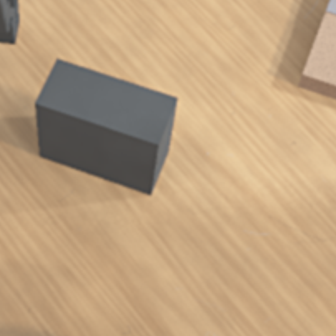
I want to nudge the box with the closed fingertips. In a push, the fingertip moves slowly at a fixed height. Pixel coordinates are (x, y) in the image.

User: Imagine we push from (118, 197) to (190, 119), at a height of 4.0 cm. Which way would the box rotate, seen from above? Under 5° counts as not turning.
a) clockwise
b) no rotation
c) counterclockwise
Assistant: c
